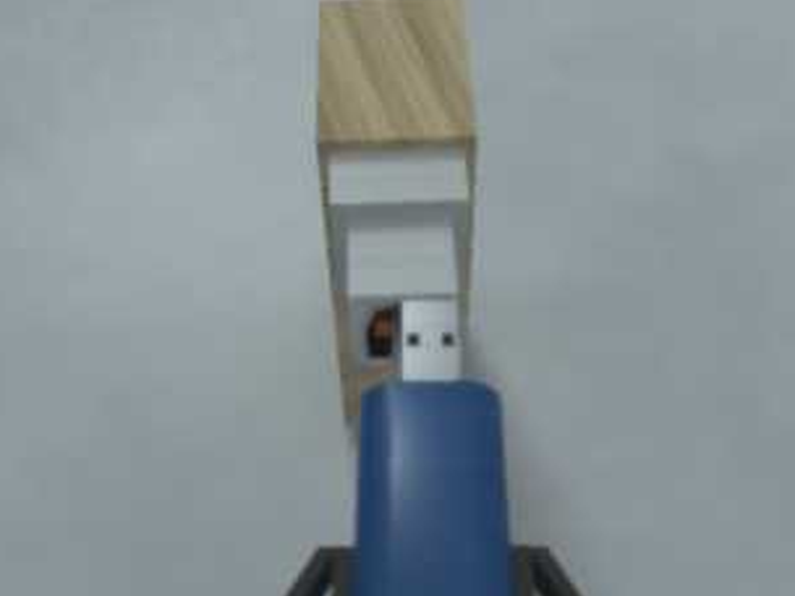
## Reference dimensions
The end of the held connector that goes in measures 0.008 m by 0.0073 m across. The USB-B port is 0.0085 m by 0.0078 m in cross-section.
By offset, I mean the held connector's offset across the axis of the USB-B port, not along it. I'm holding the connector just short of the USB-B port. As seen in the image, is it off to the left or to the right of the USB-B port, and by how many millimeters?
To the right, 2.9 mm
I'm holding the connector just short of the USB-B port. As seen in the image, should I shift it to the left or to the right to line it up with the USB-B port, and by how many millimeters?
To the left, 2.9 mm
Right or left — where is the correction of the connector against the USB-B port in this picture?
Left
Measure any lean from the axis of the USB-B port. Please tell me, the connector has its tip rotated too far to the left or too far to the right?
Too far to the right.
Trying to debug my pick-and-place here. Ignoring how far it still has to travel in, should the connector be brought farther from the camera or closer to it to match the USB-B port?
Farther
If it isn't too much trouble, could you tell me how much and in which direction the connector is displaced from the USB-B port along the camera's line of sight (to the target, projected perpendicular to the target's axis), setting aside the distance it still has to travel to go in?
4.0 mm toward the camera
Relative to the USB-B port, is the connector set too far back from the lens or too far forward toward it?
Too far forward toward the lens, 4.0 mm.
